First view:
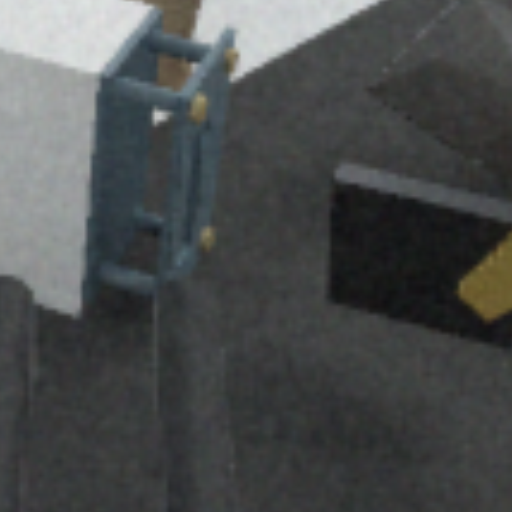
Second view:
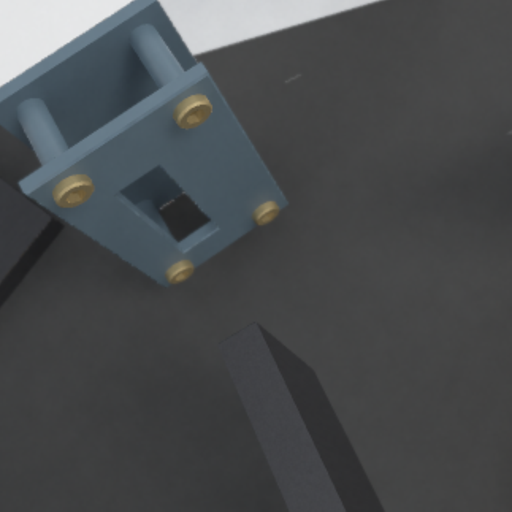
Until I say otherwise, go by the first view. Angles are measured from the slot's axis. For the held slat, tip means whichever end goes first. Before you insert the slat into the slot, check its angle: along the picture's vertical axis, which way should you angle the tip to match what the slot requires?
Up
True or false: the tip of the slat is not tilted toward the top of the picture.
True
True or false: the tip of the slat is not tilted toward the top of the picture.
True
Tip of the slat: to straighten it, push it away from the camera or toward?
Toward
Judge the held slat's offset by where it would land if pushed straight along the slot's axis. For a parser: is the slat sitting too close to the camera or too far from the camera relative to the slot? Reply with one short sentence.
It is too far from the camera.
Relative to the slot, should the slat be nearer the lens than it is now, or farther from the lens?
Nearer
